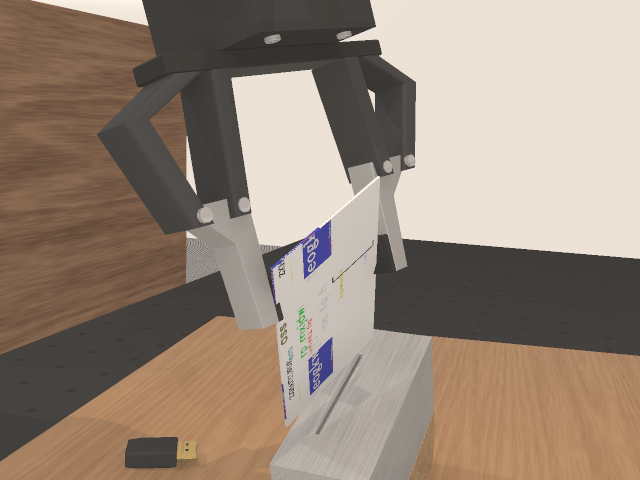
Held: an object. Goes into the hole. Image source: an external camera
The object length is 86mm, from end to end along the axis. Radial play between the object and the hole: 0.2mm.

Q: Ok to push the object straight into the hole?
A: No. Tilt the object's rear end 3° to the left and 18° away from the viewer, pivoting on its tip. Turn it 19° anticlockwise, as seen from its rear end. Move the object 3 mm to the right and 8 mm away from the viewer. Then push it straight in.
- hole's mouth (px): (340, 390)
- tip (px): (331, 379)
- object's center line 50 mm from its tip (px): (329, 295)
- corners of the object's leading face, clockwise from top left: (369, 338), (371, 339), (289, 424), (287, 423)
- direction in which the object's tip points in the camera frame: [0.02, 0.72, 0.70]
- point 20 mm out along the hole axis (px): (336, 349)
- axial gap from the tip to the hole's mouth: 11 mm
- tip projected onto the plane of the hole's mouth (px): (333, 402)
